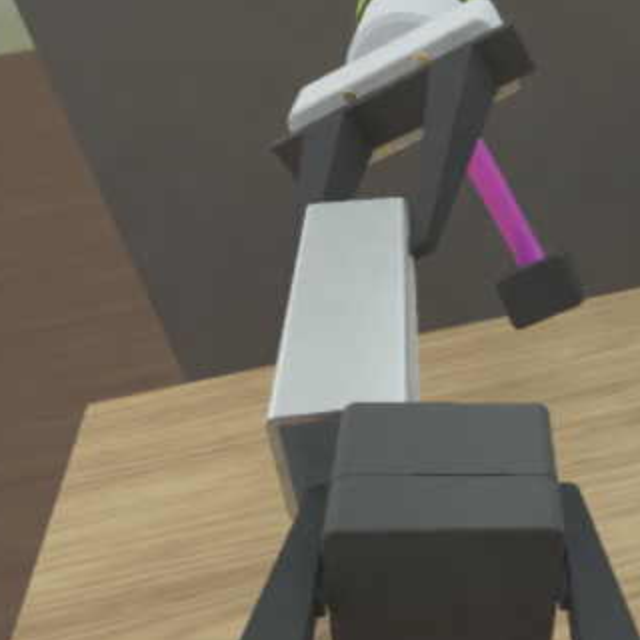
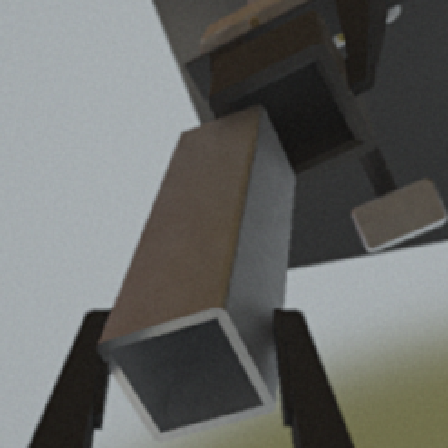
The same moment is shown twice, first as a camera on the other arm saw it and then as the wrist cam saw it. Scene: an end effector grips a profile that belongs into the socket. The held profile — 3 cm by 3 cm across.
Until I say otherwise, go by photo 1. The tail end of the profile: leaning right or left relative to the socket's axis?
Left
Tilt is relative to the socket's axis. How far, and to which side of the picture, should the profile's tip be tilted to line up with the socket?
3.1° to the left
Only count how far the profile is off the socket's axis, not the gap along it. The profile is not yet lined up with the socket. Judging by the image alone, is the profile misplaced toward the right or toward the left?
Toward the left
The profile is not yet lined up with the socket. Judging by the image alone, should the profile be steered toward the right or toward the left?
Toward the right
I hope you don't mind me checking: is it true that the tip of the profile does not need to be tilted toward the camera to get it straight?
Yes
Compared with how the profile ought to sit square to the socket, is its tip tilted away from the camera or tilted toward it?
Toward it
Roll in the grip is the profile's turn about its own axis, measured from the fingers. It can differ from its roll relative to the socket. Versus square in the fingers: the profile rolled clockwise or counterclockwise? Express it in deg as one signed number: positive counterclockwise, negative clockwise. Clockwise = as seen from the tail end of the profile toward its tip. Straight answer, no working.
+25.8
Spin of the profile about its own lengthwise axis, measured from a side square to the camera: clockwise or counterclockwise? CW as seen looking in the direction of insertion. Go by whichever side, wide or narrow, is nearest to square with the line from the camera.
Clockwise
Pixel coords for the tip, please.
[348, 464]
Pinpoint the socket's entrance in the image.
[446, 477]
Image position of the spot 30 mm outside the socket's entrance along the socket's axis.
[447, 391]
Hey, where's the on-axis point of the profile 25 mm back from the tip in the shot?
[352, 396]
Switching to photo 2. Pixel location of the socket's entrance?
[293, 123]
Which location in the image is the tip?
[237, 157]
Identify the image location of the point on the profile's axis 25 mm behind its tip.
[229, 194]
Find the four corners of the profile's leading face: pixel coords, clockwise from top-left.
[177, 133], [262, 103], [297, 181], [215, 208]
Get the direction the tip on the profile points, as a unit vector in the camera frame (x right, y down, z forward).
[0.05, -0.46, 0.89]
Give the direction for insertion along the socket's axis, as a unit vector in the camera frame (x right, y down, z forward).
[-0.02, -0.47, 0.88]
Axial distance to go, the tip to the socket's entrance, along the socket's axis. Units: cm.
0.32 cm
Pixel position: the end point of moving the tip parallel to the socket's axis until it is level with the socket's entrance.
[238, 153]
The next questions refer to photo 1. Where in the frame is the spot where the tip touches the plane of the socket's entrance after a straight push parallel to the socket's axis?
[346, 475]
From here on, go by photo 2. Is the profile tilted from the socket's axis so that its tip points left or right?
Right
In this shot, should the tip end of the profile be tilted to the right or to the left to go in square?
It should be tilted to the left.
